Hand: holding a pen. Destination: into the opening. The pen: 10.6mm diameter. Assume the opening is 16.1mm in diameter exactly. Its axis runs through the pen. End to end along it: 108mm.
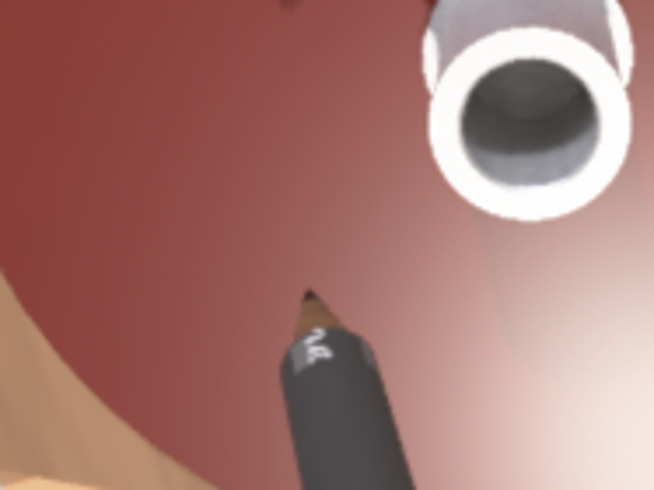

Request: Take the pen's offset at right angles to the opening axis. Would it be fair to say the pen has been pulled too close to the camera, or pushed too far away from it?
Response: pushed
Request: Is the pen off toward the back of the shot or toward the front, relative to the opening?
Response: Toward the back
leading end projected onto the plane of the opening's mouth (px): (317, 261)
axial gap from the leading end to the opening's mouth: 8.7 mm
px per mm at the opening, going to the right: 8.5
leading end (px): (309, 293)
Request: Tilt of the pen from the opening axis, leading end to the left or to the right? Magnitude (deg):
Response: left, 14°
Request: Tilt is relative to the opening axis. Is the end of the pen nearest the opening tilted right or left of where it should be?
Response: left
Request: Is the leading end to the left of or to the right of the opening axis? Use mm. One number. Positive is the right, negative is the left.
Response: -23.0
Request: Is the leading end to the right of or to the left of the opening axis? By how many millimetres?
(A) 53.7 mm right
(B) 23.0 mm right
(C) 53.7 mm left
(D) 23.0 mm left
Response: D
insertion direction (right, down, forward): [0.00, -0.49, 0.87]
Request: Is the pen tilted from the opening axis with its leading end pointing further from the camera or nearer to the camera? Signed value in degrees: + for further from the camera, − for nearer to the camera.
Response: -1
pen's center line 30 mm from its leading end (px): (344, 435)
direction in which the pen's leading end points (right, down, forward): [-0.23, -0.52, 0.82]
